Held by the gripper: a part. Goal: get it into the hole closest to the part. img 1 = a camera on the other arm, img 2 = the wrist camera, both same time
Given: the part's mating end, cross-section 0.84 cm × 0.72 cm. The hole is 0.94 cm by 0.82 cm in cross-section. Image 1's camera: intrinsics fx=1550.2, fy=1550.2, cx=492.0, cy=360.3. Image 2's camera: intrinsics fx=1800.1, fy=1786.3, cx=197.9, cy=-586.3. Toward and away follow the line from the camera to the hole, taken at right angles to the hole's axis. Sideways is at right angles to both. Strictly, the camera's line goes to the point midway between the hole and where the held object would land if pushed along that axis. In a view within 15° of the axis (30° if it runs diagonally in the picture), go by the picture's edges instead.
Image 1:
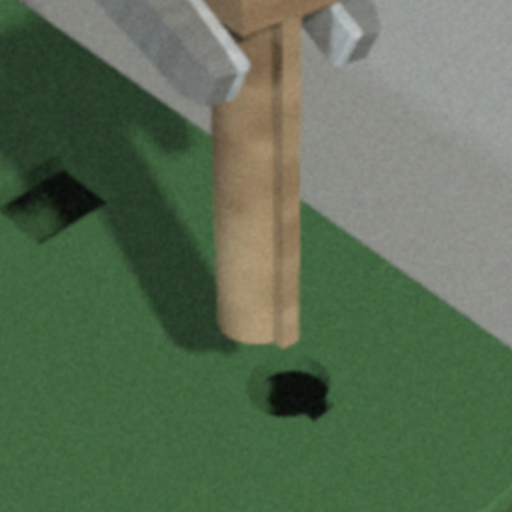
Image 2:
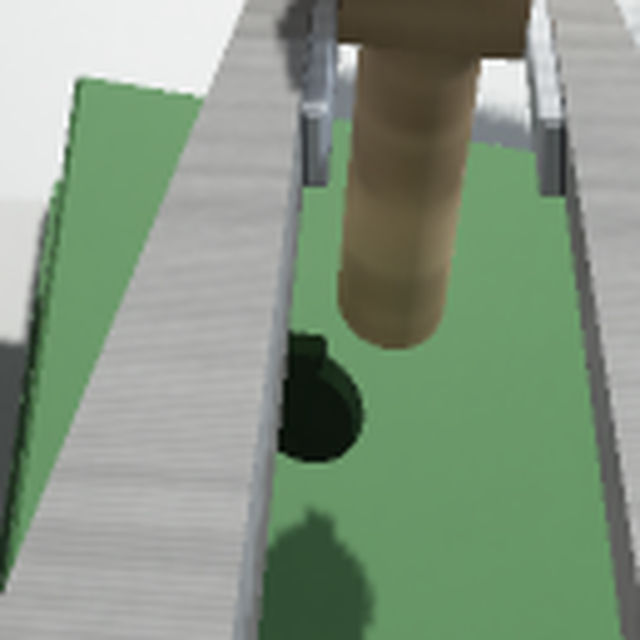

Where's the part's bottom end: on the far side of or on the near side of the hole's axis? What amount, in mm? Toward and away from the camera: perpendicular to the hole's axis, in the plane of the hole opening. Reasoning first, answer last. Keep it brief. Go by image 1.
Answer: Image 1: tip at (257, 318), hole at (288, 385)
Image 2: tip at (390, 297), hole at (306, 404)
Let g be the gap along the axis, d the offset away from image 1's camera, and s the offset to the right in image 1
s ≈ -2.1 mm
In image 1 it looks 6.4 mm out along the axis: 0.64 g + 0.77 d + 0.01 s = 6.4
In image 2 it looks 8.1 mm out along the axis: 0.54 g - 0.8 d + 0.25 s = 8.1
Solving: g = 12.7 mm, d = -2.2 mm
Answer: 2.2 mm to the near side
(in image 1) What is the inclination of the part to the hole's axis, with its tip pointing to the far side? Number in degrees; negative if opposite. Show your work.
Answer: Tip at (257, 318)
30 mm back along its center line: (253, 25)
If it were straight, that would be at (220, 59)
The difference has a component of 35.3 px to the far side
At about 7.97 px/mm, that's 35.3 / 7.97 = 4.4 mm
Its top leans asin(4.4 / 30) = 8° that way, so its tip points to the near side
Answer: -8
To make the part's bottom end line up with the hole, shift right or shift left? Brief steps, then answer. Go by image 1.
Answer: Tip at (257, 318), hole at (288, 385)
Gap along the axis ≈ 12.7 mm
Pushed straight in, it lands at (269, 405)
Its miss has a component of 21.6 px left
Scale that way ≈ 10.22 px/mm
Offset = 21.6 / 10.22 = 2.1 mm
Answer: Right
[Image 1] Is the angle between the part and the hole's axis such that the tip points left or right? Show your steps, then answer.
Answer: Tip at (257, 318)
30 mm back along its center line: (253, 25)
If it were straight, that would be at (220, 59)
The difference has a component of 37.6 px right
At about 12.88 px/mm, that's 37.6 / 12.88 = 2.9 mm
Its top leans asin(2.9 / 30) = 6° that way, so its tip points left
Answer: Left
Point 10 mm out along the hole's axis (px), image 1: (280, 317)
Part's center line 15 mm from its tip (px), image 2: (406, 164)
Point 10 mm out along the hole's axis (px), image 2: (337, 321)
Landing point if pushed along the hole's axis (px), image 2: (349, 403)
